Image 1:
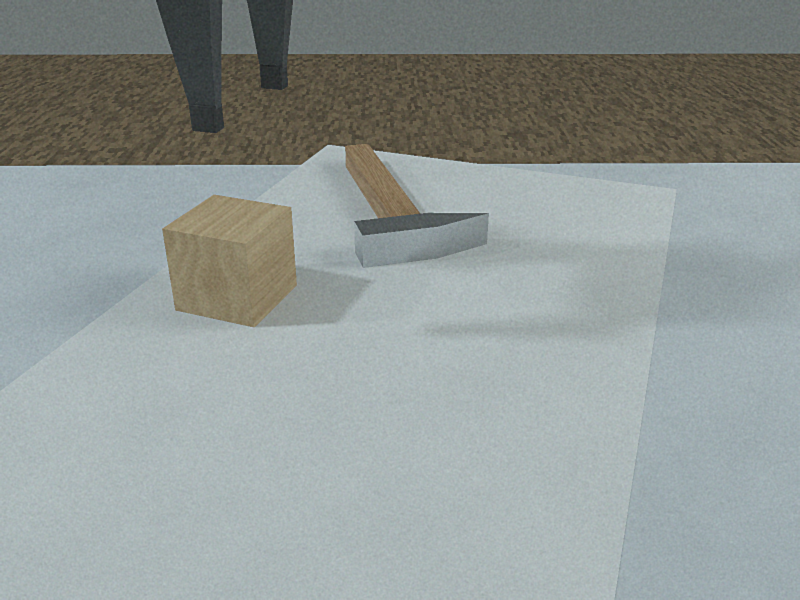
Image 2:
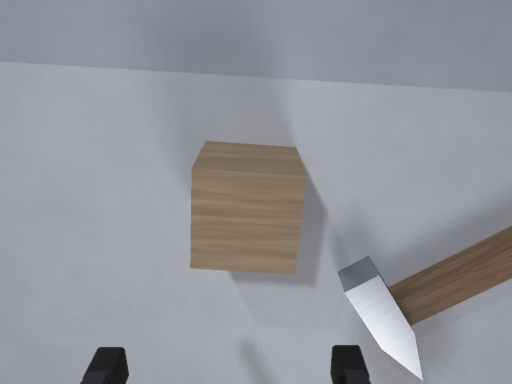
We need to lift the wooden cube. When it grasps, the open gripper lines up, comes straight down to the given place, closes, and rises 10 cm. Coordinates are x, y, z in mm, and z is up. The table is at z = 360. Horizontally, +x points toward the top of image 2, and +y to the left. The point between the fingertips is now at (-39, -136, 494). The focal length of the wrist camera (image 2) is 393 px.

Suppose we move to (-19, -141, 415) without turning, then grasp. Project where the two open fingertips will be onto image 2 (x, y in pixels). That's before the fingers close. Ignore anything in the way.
(176, 223) and (317, 221)

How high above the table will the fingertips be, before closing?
55 mm

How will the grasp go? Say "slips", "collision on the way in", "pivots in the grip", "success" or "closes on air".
success
